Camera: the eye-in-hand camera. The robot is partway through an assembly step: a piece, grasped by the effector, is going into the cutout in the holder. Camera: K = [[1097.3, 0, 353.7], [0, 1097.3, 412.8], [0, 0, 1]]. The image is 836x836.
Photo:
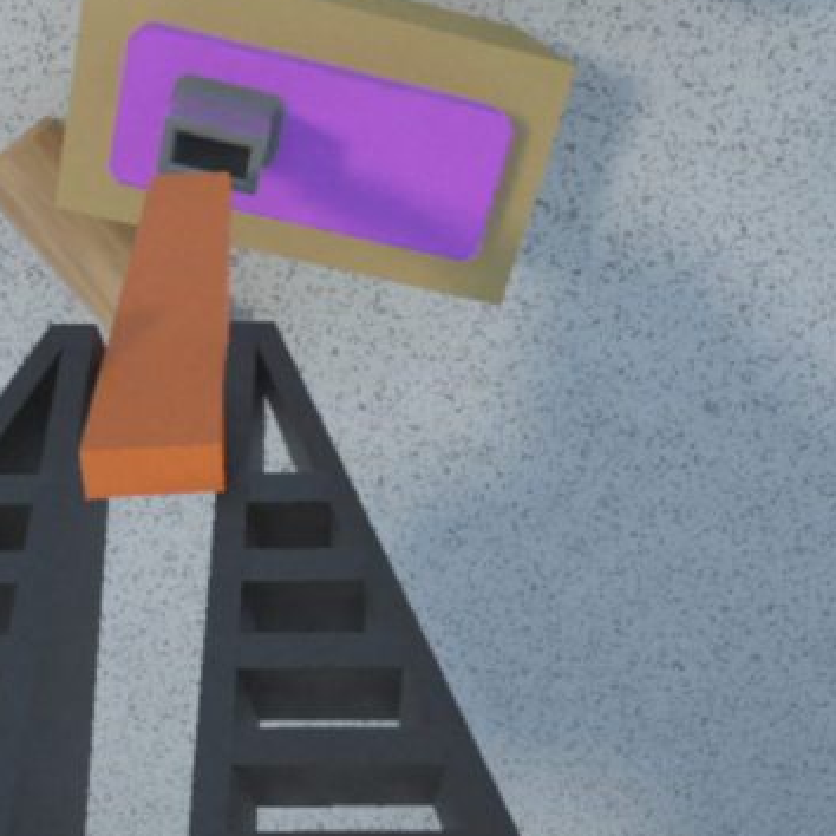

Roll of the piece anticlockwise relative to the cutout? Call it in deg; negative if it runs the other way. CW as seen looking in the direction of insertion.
14.3
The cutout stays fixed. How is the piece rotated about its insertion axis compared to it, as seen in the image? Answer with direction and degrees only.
counterclockwise 14.3 degrees
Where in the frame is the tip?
[191, 189]
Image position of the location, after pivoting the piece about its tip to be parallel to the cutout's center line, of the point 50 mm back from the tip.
[142, 304]
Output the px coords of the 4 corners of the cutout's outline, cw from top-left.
[175, 131], [251, 149], [245, 181], [170, 163]
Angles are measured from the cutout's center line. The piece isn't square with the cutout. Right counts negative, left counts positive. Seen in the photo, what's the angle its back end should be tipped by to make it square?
3.5°
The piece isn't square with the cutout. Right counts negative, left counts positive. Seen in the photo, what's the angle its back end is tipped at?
-3.5°
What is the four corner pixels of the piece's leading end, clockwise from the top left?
[151, 175], [229, 172], [231, 202], [154, 205]
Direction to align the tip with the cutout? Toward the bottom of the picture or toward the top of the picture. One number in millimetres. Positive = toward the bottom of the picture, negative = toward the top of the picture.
-1.9
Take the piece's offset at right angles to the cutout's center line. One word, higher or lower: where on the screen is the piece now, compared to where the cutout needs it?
lower
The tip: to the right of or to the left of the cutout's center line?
Left
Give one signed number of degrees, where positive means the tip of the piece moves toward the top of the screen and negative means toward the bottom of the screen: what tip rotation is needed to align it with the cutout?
-2.6
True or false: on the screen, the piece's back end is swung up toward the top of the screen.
False
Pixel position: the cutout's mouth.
[210, 156]
